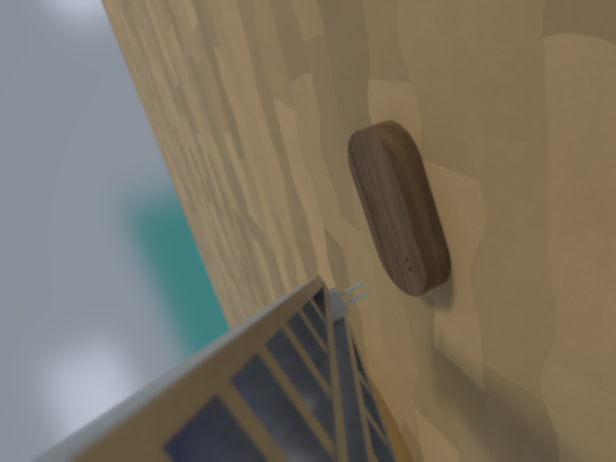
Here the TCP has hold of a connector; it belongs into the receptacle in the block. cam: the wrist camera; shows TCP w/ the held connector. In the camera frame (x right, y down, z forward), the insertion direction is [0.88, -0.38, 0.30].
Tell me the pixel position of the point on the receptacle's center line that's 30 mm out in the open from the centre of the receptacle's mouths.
(294, 320)
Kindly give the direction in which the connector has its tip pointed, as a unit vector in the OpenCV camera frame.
[0.89, -0.46, 0.04]
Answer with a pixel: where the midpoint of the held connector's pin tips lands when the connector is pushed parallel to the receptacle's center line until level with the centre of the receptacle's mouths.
(408, 266)
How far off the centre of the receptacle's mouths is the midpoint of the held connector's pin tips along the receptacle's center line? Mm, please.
12 mm
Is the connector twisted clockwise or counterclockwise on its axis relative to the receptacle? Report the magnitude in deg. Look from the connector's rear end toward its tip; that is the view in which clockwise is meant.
Unclear from this view: somewhere between 5.0° clockwise and 28.0° counterclockwise. A closer look or another angle would help.
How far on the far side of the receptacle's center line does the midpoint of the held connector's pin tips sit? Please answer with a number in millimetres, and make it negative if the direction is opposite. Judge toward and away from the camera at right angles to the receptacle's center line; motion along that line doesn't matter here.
1
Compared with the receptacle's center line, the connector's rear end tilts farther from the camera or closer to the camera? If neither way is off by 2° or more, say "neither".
farther
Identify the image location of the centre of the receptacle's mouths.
(408, 264)
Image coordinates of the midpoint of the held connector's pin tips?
(365, 287)
